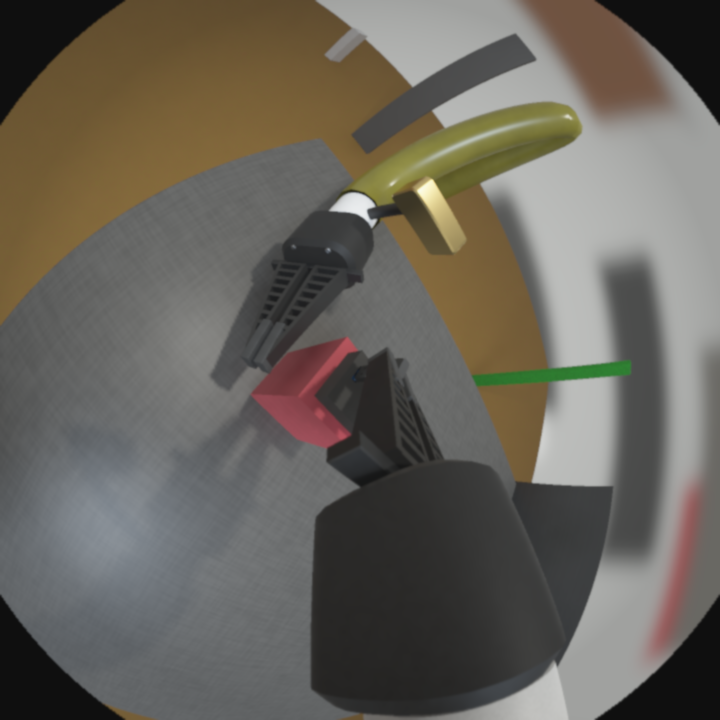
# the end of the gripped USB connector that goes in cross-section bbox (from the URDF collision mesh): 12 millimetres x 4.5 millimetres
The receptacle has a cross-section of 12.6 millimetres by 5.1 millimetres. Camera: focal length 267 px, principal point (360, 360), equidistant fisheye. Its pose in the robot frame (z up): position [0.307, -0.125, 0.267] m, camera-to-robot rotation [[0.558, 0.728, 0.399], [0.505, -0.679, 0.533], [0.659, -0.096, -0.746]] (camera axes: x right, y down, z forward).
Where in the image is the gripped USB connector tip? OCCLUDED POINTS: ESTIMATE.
(359, 374)
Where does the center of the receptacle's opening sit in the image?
(358, 374)
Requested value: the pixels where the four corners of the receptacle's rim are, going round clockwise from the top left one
(360, 365), (364, 370), (355, 383), (351, 378)
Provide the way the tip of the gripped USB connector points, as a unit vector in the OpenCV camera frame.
[-0.67, 0.12, 0.73]
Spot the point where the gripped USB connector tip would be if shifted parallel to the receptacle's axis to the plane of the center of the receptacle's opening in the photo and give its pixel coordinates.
(357, 374)
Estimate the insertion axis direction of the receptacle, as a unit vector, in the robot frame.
[0.00, 0.00, -1.00]
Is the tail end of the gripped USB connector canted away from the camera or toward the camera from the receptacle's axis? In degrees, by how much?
1 degree away
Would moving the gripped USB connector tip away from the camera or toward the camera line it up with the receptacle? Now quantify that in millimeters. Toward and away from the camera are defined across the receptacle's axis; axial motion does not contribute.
0.9 mm away
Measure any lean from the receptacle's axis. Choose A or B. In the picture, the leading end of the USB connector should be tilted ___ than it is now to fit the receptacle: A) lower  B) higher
B
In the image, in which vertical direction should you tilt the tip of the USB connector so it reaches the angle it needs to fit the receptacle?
Up
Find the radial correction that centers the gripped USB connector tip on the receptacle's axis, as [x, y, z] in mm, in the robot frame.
[0.7, 0.6, 0.0]
